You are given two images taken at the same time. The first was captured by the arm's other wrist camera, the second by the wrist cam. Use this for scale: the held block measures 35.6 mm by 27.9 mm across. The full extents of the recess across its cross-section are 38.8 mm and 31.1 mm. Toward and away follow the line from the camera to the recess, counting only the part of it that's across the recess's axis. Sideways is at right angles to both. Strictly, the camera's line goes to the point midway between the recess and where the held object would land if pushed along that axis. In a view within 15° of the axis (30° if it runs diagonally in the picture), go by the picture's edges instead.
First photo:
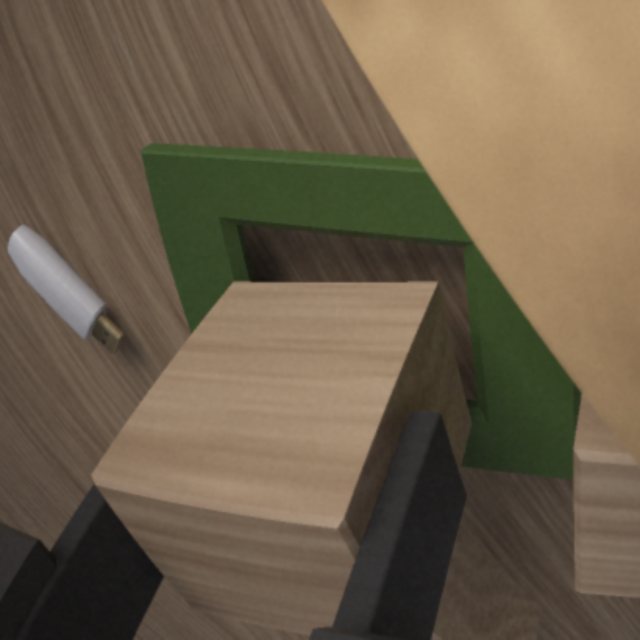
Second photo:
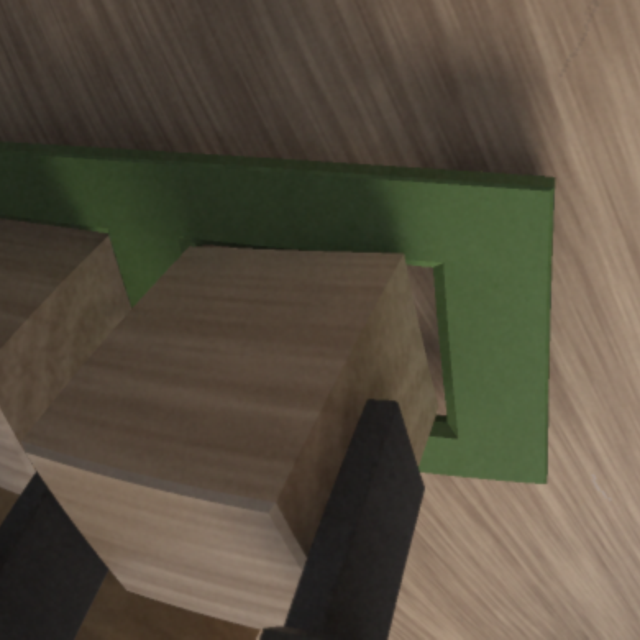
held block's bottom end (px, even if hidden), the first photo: (352, 352)
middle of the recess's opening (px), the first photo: (352, 326)
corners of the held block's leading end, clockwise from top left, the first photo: (241, 283), (435, 283), (467, 415), (290, 407)
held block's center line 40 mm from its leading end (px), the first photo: (259, 555)
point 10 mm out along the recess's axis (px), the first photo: (327, 366)
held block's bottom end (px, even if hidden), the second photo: (313, 326)
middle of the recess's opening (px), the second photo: (318, 345)
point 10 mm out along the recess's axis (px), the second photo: (296, 388)
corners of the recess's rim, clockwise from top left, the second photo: (190, 249), (430, 273), (445, 429), (235, 400)
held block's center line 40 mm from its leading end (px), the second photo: (193, 537)
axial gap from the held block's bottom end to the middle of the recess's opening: 0.001 m
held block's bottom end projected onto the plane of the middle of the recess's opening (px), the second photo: (315, 322)
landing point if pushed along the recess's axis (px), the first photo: (355, 348)
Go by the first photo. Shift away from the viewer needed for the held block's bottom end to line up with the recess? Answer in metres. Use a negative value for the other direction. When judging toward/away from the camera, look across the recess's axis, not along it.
-0.004
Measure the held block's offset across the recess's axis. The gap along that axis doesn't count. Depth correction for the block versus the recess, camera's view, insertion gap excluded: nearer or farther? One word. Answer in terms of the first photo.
nearer
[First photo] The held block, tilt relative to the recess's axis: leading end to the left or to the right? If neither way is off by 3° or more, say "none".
none
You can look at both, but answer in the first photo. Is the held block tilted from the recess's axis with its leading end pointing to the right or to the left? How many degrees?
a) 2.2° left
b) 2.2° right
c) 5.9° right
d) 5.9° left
a
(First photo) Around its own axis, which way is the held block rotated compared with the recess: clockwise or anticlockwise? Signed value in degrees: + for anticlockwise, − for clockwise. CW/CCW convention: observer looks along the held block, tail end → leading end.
5.6
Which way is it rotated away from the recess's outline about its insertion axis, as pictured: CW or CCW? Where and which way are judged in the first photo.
CCW
